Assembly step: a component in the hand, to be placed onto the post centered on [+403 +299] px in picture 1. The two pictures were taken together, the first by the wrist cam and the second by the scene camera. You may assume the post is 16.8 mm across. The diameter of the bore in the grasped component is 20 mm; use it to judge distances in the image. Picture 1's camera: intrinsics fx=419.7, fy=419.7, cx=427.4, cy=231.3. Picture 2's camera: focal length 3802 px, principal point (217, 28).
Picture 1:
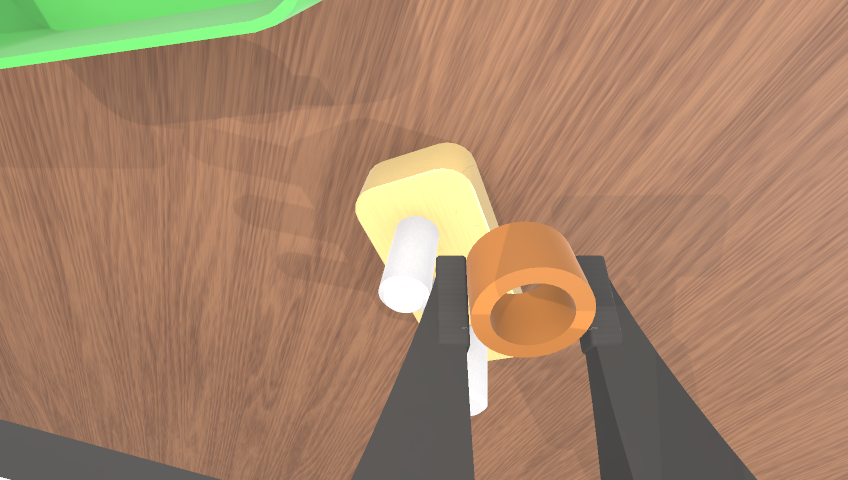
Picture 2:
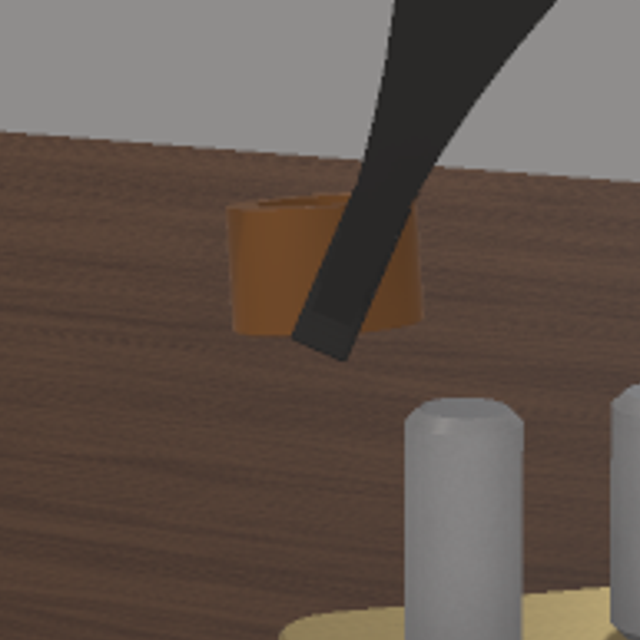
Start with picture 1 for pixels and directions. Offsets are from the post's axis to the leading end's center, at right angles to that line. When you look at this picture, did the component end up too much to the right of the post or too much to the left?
right
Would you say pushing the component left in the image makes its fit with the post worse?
No
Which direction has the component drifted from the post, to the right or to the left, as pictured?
It has drifted to the right.
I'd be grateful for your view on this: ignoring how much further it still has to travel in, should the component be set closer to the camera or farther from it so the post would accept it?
farther
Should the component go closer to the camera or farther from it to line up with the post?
Farther
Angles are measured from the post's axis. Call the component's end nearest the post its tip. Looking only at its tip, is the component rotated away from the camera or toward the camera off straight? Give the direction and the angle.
Away from the camera, 4°
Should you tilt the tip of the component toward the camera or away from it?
toward
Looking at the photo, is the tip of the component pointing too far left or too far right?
It's pointing too far left.
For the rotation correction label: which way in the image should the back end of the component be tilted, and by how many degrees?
Left, 6°
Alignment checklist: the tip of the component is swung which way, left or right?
left
